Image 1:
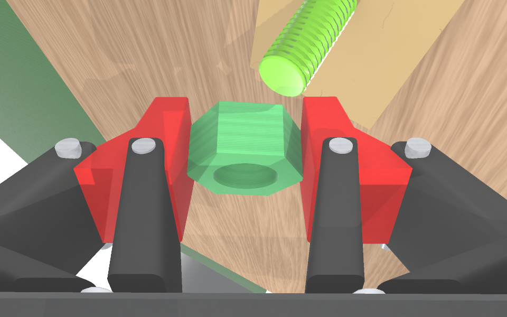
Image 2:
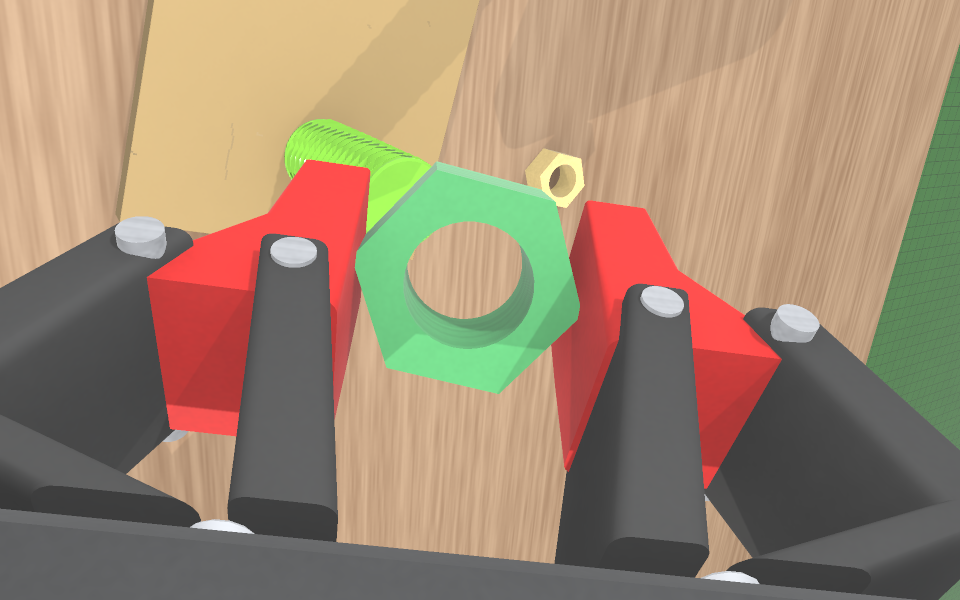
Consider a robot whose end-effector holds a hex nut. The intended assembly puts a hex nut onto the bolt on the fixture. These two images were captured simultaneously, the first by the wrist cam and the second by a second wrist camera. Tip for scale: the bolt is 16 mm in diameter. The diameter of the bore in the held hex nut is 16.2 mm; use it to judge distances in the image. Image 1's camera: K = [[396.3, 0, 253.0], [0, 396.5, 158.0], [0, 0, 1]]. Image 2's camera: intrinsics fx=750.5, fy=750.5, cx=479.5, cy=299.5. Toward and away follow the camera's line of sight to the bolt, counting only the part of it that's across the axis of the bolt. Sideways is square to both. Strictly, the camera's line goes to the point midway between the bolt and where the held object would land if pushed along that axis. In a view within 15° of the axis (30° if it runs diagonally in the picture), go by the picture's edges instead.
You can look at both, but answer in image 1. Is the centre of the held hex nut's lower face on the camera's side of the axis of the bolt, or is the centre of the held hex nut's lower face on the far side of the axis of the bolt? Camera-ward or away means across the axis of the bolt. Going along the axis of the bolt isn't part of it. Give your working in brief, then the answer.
Image 1: leading end at [246, 129], bolt at [280, 78]
Image 2: leading end at [464, 263], bolt at [405, 205]
Let g be the gap along the axis, d the offset away from image 1's camera, and s the offset to the right in image 1
s ≈ 0.0 mm
In image 1 it looks 15.7 mm out along the axis: 0.8 g + 0.6 d = 15.7
In image 2 it looks 3.1 mm across the axis (down is positive): -1.0 d + 0.09 s = 3.1
Solving: g = 21.9 mm, d = -3.1 mm
Final answer: camera's side
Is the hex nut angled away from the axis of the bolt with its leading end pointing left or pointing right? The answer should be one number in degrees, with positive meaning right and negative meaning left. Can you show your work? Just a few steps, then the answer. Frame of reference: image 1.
Leading end at [246, 129]
10 mm back along its center line: [245, 163]
If it were straight, that would be at [226, 158]
The difference has a component of 19.1 px right
At about 3.98 px/mm, that's 19.1 / 3.98 = 4.8 mm
Its tail end leans asin(4.8 / 10) = 29° that way, so its leading end points left
Final answer: -29
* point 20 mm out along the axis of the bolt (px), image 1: [246, 128]
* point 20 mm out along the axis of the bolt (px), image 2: [467, 240]
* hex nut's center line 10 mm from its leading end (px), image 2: [467, 279]
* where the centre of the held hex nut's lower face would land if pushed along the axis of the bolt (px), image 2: [397, 222]
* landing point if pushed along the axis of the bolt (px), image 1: [284, 72]
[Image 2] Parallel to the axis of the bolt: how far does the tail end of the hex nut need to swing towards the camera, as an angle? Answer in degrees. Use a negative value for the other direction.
-28
